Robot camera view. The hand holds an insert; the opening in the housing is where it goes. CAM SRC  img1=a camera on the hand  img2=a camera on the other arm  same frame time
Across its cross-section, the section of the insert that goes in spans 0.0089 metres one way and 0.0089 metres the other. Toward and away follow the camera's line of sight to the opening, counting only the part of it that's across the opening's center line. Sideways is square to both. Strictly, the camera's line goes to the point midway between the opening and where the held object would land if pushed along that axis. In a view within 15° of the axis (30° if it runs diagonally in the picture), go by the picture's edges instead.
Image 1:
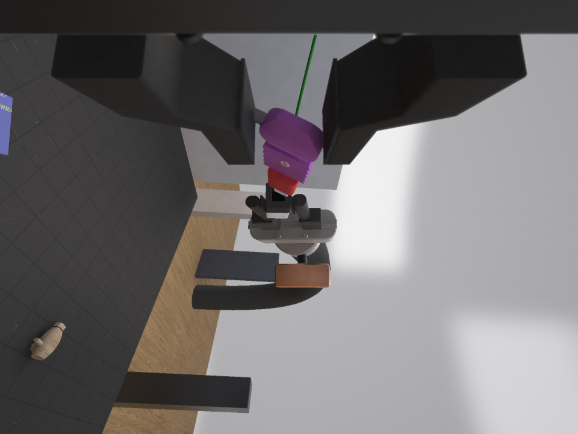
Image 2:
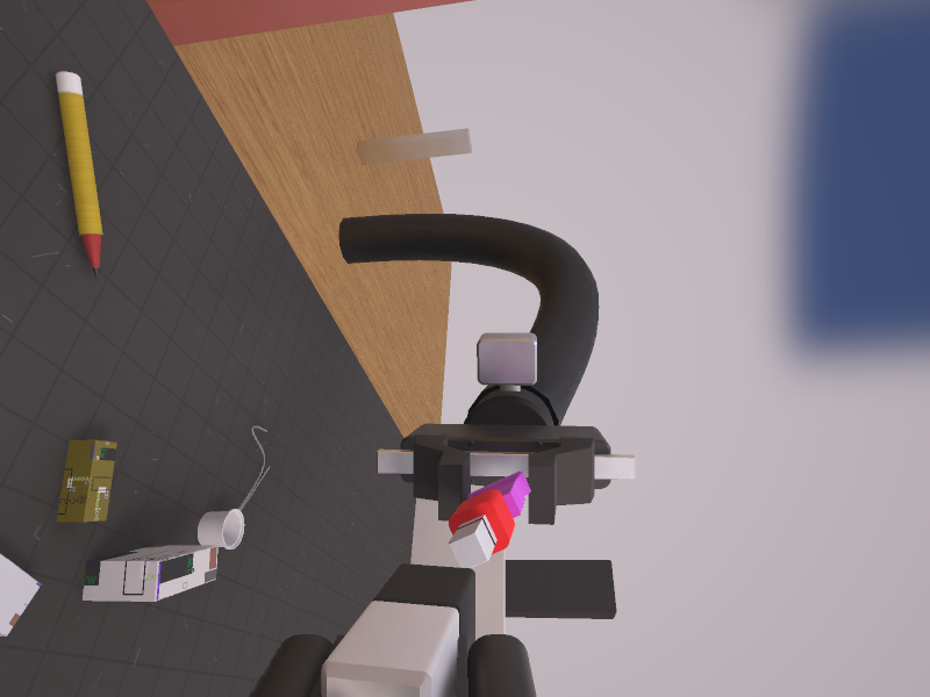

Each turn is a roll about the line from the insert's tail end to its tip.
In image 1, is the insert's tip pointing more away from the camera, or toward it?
away

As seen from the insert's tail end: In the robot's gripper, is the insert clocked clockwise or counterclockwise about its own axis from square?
clockwise

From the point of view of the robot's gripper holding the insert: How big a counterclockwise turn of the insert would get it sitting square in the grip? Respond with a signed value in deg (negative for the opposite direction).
26

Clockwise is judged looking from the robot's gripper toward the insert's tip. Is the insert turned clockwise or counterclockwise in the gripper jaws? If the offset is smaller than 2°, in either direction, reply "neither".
clockwise
